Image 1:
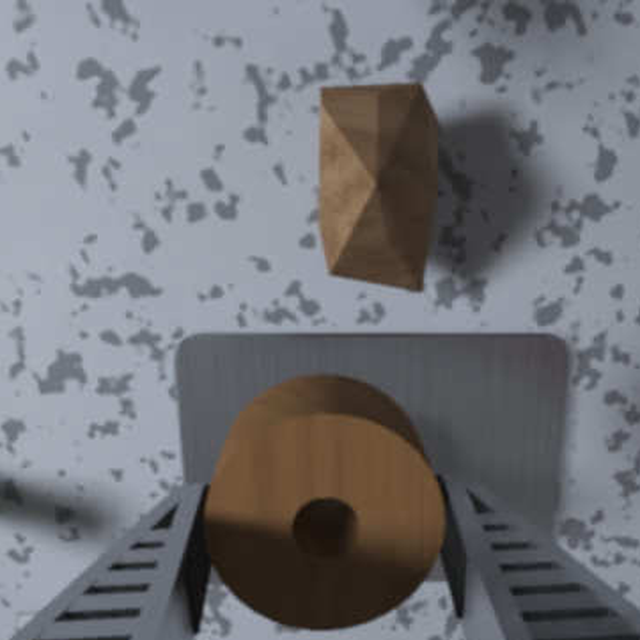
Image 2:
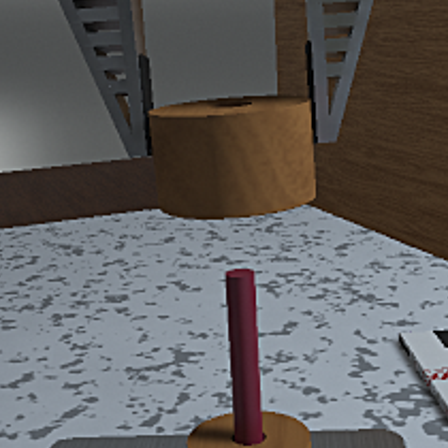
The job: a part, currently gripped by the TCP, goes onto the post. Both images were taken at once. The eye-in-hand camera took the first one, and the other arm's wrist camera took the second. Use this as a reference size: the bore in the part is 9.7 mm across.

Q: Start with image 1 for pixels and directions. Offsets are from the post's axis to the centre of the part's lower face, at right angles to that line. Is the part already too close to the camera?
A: Yes
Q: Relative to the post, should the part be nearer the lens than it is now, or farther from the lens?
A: Farther
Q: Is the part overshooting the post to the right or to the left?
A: left
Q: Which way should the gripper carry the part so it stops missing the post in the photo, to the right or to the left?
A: It should carry it to the right.
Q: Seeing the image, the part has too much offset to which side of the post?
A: The left
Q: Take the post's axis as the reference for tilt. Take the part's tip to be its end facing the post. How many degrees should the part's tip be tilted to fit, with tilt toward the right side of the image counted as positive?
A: 2°
